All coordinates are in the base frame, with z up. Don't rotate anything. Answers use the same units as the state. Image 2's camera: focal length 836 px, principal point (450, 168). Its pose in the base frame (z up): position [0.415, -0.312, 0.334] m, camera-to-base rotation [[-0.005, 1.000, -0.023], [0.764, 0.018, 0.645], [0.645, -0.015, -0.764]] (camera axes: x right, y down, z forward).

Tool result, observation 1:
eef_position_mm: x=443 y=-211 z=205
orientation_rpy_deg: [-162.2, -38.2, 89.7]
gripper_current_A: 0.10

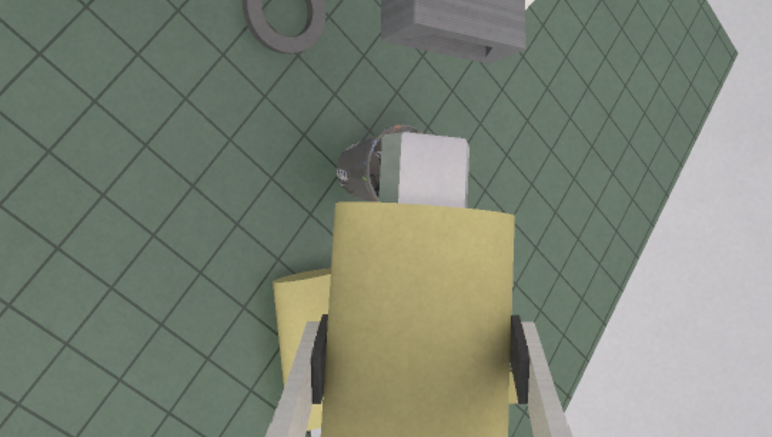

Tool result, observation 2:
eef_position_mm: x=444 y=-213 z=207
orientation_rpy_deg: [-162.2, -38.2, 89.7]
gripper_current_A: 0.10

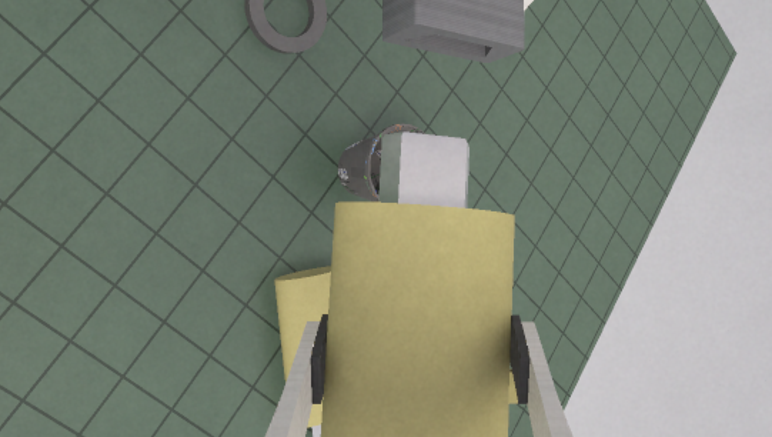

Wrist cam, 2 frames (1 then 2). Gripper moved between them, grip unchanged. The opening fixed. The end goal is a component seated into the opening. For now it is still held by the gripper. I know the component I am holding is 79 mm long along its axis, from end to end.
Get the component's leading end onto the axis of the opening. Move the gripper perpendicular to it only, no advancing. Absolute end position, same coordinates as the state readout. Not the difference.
x=444 y=-207 z=208

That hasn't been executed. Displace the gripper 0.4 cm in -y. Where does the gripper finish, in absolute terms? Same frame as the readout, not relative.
x=444 y=-217 z=207
